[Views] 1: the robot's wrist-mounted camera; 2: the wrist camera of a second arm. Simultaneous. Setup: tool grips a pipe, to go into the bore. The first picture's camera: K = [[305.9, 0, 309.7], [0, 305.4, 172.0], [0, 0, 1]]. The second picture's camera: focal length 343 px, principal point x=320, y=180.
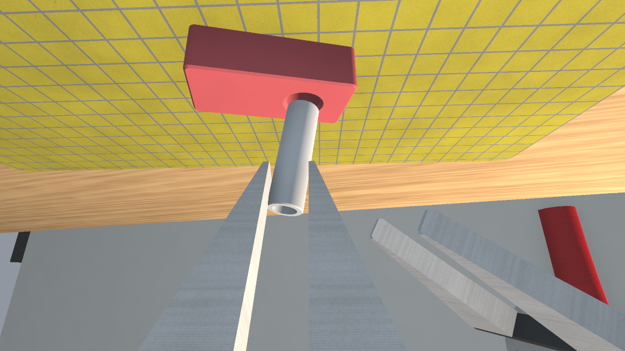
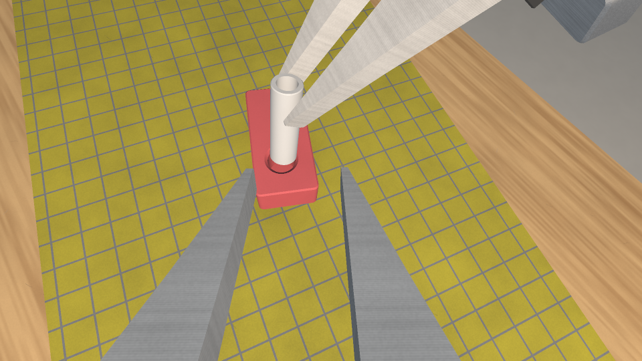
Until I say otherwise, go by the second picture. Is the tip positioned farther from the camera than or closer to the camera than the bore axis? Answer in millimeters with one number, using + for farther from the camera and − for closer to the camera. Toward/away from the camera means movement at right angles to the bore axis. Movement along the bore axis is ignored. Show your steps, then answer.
The second picture: tip at x=283, y=154, bore at x=281, y=158
The first picture: tip at x=303, y=110, bore at x=303, y=104
Let g be the gap along the axis, d the offset away from the second picture's camera, and s the offset to the right in the second picture
s ≈ 1.3 mm
In the second picture it looks 2.5 mm out along the axis: 0.48 g + 0.88 d - 0.01 s = 2.5
In the first picture it looks 3.1 mm out along the axis: 0.85 g - 0.13 d - 0.51 s = 3.1
Solving: g = 4.5 mm, d = 0.4 mm
So: +0.4
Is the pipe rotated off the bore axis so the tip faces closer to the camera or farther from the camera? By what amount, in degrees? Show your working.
If it were straight, the pipe would be seen about 29° from end-on
It's seen about 39° from end-on
Its rear end leans 39 - 29 = 10° farther from the camera, so its tip points closer to the camera
So: Closer, 10°
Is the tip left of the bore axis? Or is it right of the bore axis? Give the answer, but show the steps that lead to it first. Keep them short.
Tip at x=283, y=154, bore at x=281, y=158
Gap along the axis ≈ 4.5 mm
Pushed straight in, it lands at x=283, y=158
Its miss has a component of 2.1 px right
Scale that way ≈ 1.59 px/mm
Offset = 2.1 / 1.59 = 1.3 mm
So: Right
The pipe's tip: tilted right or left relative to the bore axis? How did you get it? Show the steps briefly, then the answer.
Tip at x=283, y=154
50 mm back along its center line: x=286, y=91
If it were straight, that would be at x=280, y=104
The difference has a component of 7.6 px right
At about 2.03 px/mm, that's 7.6 / 2.03 = 3.7 mm
Its rear end leans asin(3.7 / 50) = 4° that way, so its tip points left
So: Left
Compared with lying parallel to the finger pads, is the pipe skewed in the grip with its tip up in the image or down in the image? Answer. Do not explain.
Down
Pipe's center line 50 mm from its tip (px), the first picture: x=286, y=199
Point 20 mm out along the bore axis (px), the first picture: x=303, y=138
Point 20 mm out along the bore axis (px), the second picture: x=280, y=142
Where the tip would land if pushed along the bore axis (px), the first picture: x=303, y=102
